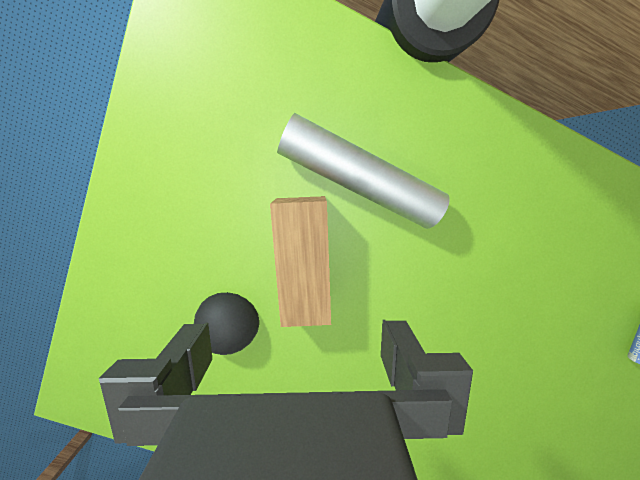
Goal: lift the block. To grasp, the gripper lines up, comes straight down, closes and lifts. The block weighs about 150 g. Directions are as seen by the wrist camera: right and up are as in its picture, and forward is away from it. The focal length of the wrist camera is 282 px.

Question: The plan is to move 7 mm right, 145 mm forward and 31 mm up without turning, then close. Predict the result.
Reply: It's held firmly, and lifts cleanly.

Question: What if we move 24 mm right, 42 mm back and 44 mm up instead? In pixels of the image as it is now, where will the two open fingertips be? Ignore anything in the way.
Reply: (231, 258) and (473, 255)

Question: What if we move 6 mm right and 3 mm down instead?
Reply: (223, 347) and (393, 344)
